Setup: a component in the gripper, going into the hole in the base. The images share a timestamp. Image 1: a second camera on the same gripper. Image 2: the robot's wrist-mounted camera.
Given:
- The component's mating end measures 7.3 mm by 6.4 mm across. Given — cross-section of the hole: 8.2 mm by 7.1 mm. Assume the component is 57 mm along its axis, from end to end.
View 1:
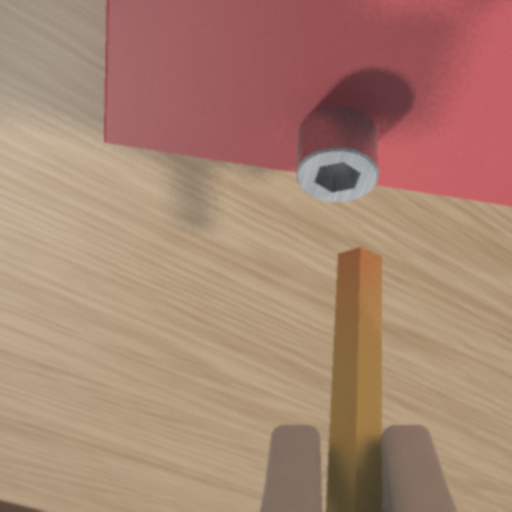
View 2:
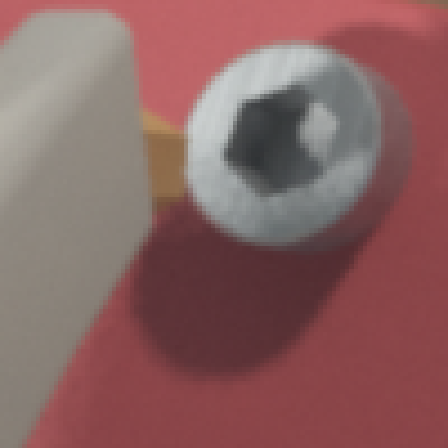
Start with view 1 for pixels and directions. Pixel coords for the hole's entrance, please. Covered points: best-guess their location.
(337, 177)

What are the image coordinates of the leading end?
(359, 260)

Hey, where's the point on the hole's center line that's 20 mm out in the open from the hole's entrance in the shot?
(338, 278)

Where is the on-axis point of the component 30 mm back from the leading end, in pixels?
(354, 456)

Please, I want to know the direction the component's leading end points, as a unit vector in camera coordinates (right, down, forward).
[0.07, -0.72, 0.69]

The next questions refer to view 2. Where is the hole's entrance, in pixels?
(279, 140)

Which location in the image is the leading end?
(136, 167)

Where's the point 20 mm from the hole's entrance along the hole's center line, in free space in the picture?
(186, 108)

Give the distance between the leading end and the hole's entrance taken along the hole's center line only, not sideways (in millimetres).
18.9 mm

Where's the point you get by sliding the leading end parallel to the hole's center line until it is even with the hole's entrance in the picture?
(230, 192)

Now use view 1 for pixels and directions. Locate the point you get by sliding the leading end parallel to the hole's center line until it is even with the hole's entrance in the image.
(356, 164)

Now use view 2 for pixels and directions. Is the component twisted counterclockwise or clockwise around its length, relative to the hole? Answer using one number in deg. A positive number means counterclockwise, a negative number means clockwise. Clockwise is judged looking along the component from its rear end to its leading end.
12

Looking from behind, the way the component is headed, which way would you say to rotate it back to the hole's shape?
Clockwise.

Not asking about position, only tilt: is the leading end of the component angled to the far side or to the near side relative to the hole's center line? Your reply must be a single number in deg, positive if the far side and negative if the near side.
4

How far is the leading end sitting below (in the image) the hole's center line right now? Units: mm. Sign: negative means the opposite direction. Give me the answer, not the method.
4.2

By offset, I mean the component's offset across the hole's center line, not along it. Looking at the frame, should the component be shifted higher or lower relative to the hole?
Higher

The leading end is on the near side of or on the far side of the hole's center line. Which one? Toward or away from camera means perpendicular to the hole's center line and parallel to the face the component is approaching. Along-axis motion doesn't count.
Far side

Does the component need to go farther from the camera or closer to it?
Closer to the camera, by 1.9 mm.
